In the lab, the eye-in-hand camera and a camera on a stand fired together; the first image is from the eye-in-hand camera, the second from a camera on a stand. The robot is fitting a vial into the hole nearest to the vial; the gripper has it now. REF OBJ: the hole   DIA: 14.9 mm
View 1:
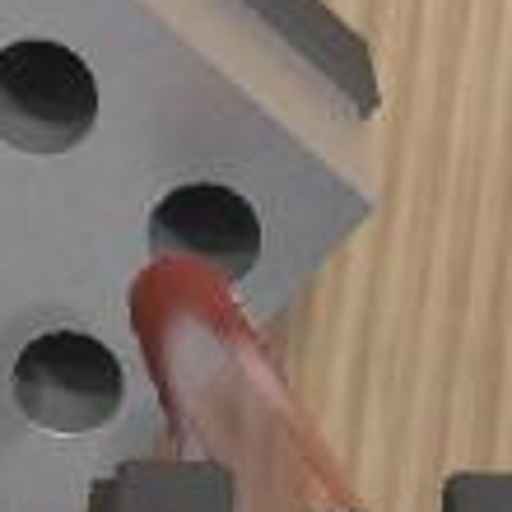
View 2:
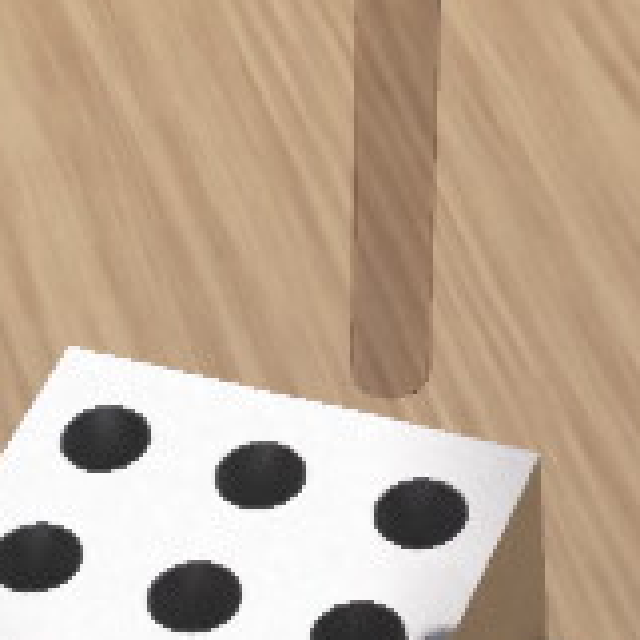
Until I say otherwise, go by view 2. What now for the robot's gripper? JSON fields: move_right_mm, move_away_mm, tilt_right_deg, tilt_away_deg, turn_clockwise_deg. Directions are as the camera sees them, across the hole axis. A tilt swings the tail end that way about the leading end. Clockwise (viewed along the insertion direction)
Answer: {"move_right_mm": 2.9, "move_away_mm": -1.4, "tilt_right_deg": -5, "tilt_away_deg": -11, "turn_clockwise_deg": 0}
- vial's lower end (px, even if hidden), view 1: (178, 304)
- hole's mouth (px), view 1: (204, 238)
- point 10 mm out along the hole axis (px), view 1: (202, 265)
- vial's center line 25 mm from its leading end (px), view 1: (204, 357)
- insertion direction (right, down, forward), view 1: [-0.04, -0.42, 0.91]
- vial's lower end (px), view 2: (390, 378)
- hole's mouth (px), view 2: (420, 513)
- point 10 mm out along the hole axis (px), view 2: (416, 469)
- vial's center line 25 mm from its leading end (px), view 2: (392, 239)
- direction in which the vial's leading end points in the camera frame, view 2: [0.01, 0.81, 0.58]
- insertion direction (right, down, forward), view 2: [0.09, 0.69, 0.72]
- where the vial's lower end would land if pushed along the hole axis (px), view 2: (401, 508)
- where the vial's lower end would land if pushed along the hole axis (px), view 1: (185, 221)
